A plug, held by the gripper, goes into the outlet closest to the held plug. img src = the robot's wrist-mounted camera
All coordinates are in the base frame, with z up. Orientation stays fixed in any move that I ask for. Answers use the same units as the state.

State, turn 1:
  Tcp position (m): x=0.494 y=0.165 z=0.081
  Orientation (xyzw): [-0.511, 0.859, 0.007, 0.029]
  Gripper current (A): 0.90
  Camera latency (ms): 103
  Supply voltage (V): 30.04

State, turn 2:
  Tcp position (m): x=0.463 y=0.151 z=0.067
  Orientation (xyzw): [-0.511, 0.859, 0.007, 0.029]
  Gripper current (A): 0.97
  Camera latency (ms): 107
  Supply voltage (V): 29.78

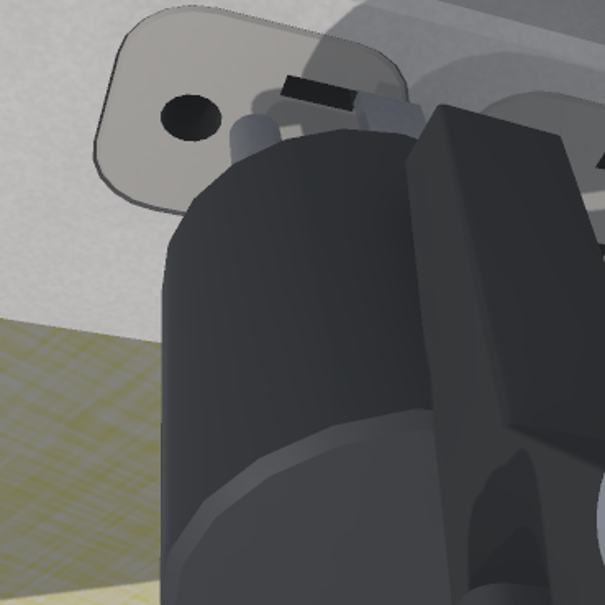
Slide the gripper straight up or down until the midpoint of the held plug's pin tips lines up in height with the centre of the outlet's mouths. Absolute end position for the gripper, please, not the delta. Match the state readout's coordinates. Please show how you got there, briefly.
Now at x=0.463 y=0.151 z=0.067
Move by x=0.000 y=0.000 z=-0.003
x: 0.463 + 0.000 = 0.463
y: 0.151 + 0.000 = 0.151
z: 0.067 - 0.003 = 0.064
=> x=0.463 y=0.151 z=0.064
